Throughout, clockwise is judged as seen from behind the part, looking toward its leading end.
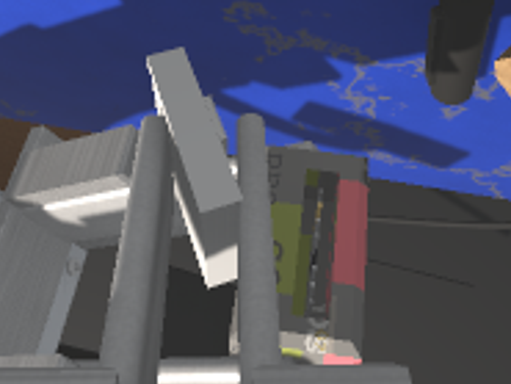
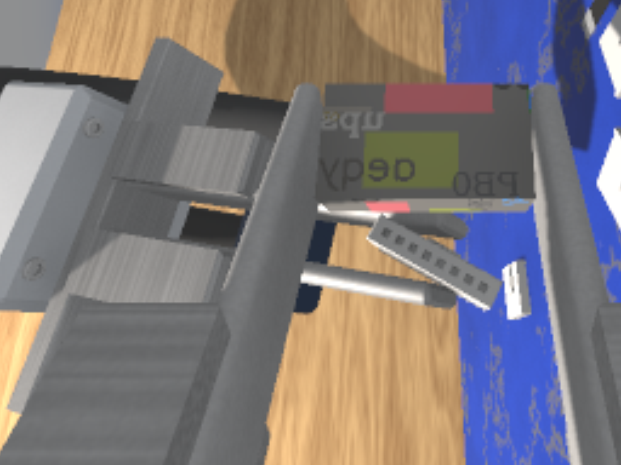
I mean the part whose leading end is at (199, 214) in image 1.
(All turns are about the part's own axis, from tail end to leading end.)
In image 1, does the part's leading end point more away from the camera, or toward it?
Away

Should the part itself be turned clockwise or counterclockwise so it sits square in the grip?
Clockwise
